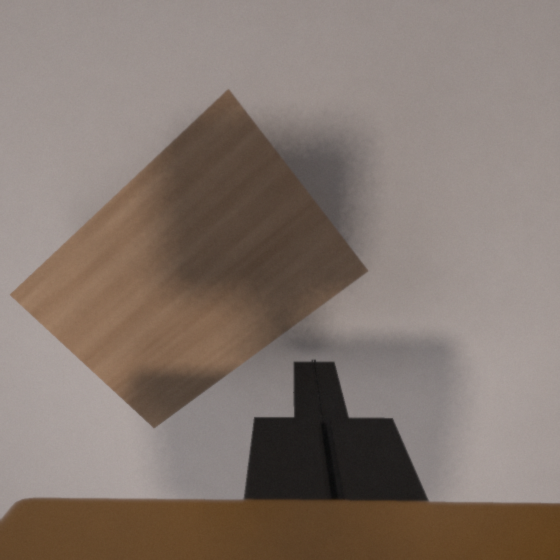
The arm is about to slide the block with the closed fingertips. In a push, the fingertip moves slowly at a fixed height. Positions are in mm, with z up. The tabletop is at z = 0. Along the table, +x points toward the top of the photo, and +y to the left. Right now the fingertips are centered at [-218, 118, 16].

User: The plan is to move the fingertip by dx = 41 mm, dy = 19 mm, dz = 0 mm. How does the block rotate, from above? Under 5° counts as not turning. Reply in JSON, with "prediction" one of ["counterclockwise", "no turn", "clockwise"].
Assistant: {"prediction": "counterclockwise"}
